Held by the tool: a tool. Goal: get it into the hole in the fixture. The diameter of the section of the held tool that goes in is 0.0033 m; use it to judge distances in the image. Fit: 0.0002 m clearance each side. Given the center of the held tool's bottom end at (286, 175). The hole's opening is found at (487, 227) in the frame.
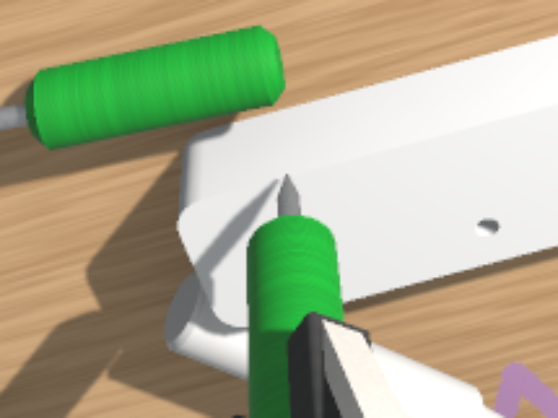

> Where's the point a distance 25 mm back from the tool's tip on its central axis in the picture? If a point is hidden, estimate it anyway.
(295, 309)
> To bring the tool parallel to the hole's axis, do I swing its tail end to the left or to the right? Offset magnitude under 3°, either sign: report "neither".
neither
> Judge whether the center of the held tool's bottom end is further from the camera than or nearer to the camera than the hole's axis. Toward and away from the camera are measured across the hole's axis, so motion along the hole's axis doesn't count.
nearer
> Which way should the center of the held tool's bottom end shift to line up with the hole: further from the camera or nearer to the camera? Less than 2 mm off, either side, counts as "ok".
further
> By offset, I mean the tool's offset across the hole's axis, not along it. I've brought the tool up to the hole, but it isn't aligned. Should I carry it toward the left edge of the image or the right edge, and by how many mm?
The right edge, 28.6 mm
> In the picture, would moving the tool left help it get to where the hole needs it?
No
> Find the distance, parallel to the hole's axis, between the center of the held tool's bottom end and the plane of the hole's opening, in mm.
1.3 mm
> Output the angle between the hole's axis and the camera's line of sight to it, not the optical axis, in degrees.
45°
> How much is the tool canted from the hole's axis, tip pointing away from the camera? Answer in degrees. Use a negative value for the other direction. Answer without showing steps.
1
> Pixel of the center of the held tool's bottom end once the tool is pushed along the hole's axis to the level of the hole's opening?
(286, 169)
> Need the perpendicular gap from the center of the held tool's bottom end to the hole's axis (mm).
33.9 mm
